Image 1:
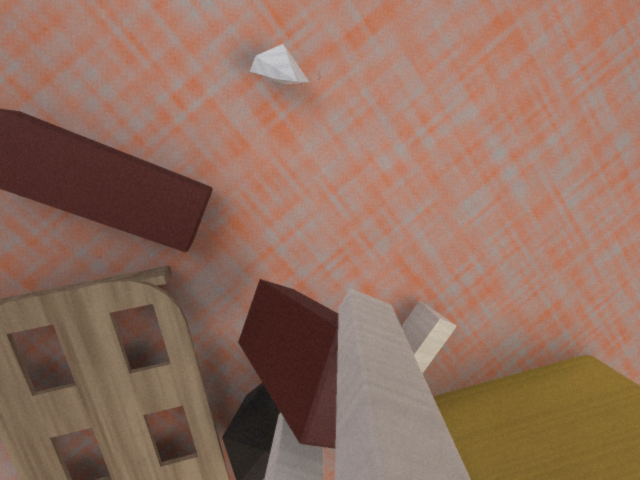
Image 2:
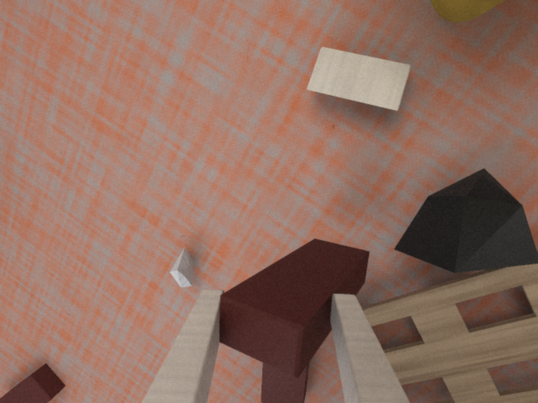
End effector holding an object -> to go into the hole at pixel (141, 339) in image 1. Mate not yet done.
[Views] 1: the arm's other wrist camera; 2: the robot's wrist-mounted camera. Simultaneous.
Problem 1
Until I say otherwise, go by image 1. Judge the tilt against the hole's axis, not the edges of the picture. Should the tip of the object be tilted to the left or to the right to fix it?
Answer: The tip should be tilted to the right.
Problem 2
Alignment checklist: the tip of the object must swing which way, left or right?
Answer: right
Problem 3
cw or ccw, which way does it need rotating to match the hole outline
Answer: ccw
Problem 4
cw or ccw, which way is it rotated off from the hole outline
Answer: cw
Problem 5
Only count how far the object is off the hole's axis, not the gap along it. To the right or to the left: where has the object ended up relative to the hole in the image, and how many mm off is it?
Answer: To the right, 38 mm
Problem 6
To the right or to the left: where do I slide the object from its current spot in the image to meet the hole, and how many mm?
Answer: To the left, 38 mm
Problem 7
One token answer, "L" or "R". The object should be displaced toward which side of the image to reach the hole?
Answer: L
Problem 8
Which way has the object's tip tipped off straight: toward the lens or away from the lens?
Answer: Away from the lens, by 13°.
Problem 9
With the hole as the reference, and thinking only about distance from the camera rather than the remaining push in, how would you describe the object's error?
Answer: Closer to the camera than the target
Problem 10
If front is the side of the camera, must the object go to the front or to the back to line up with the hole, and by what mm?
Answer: To the back, 20 mm.
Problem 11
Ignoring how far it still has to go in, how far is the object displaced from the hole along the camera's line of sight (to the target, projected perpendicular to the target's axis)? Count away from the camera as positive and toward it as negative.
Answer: -20 mm
